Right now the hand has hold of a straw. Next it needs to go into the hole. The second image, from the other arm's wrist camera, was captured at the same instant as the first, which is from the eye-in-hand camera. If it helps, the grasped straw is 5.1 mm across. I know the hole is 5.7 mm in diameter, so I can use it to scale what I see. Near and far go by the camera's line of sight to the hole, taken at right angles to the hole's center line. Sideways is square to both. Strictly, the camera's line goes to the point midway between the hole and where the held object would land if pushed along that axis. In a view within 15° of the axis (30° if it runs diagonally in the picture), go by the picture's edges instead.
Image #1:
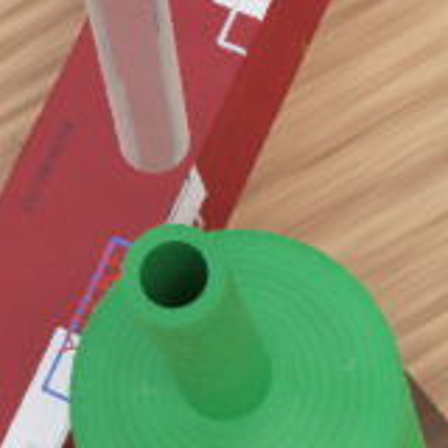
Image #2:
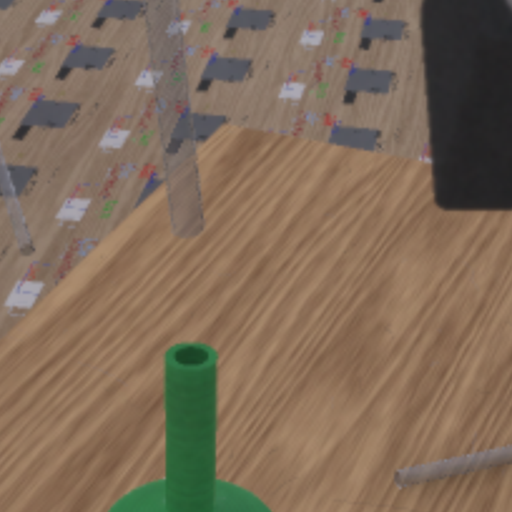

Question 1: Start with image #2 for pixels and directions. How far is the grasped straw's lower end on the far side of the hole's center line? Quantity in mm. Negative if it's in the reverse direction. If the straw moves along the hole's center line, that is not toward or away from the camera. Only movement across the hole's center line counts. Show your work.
Image #2: tip at (188, 229), hole at (191, 356)
Image #1: tip at (154, 139), hole at (173, 274)
Let g be the gap along the axis, d the offset away from image #2's camera, and s the offset to the right in image #2
s ≈ -0.6 mm
In image #2 it looks 19.4 mm out along the axis: 0.84 g + 0.54 d = 19.4
In image #1 it looks 3.3 mm across the axis (right is positive): -0.89 d - 0.45 s = 3.3
Solving: g = 25.3 mm, d = -3.4 mm
Final answer: -3.4
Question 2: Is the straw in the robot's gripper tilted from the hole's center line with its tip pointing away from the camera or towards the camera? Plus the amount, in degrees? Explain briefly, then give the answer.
If it were straight, the straw would be seen about 62° from end-on
It's seen about 61° from end-on
Its tail end leans 62 - 61 = 1° towards the camera, so its tip points away from the camera
Final answer: Away, 1°
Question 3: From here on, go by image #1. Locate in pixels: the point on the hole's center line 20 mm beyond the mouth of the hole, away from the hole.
(132, 194)
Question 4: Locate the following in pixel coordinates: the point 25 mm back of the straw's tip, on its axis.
(131, 22)
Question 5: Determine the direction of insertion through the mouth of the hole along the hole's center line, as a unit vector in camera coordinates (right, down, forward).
[0.22, 0.45, 0.87]
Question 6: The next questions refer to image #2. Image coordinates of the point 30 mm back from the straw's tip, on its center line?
(166, 46)
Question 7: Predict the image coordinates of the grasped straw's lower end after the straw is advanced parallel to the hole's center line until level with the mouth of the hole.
(187, 367)
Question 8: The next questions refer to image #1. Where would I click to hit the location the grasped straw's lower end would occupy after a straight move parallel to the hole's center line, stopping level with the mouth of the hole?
(203, 245)
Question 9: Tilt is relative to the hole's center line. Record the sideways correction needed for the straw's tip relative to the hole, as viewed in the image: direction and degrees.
Right, 4°
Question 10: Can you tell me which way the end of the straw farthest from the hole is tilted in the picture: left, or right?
Right
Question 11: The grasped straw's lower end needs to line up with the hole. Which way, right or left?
Left
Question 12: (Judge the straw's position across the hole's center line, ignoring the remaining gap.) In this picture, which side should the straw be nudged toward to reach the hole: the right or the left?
It should be nudged toward the left.
